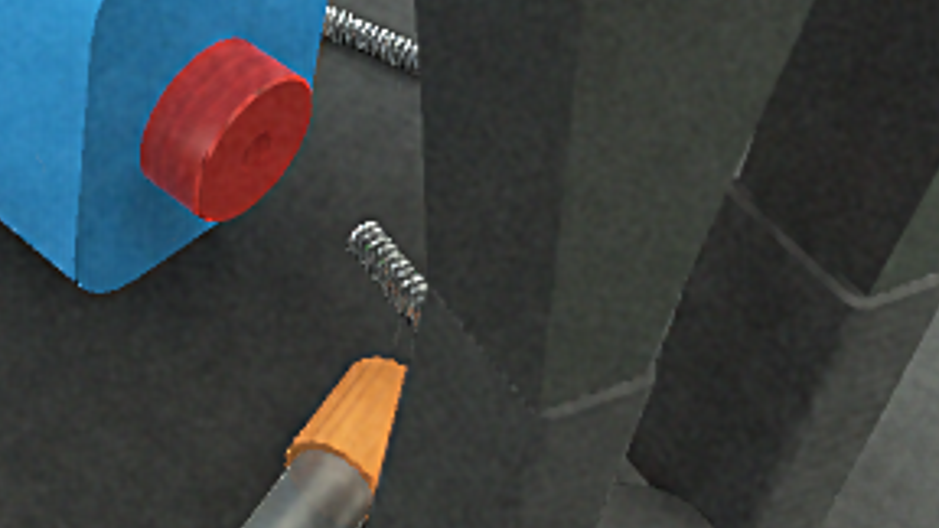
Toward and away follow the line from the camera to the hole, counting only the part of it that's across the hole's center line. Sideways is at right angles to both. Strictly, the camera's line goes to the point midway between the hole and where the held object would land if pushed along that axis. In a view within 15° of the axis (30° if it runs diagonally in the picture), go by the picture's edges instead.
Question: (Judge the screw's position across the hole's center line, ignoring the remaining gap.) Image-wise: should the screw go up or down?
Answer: Up
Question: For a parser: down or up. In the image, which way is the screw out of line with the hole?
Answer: down
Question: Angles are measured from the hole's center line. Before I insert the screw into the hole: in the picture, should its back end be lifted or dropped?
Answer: Lifted
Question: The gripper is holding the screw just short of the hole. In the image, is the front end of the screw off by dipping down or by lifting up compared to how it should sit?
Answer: up
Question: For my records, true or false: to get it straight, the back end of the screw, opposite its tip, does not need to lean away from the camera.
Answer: False
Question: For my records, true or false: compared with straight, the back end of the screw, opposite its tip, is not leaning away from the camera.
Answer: True
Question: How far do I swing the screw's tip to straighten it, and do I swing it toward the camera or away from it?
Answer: 14°, toward the camera
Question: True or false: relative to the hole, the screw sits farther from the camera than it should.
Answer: True
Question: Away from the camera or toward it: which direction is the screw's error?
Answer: Away from the camera.
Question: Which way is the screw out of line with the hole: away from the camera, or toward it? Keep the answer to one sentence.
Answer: It is out of line away from the camera.
